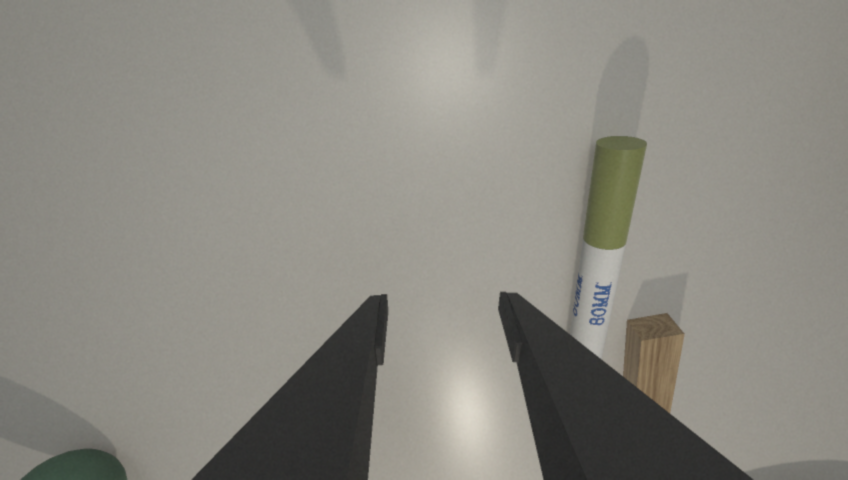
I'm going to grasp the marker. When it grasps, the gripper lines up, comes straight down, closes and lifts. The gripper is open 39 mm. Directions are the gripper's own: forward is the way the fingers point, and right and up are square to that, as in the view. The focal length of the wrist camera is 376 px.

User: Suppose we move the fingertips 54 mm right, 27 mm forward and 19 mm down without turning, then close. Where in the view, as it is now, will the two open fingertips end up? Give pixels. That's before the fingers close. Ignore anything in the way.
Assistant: (518, 292) and (606, 290)

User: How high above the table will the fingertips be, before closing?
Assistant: 9 mm

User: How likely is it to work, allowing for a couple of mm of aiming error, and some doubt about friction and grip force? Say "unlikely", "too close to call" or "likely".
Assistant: unlikely

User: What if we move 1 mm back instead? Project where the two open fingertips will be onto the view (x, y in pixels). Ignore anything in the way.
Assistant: (387, 303) and (498, 300)
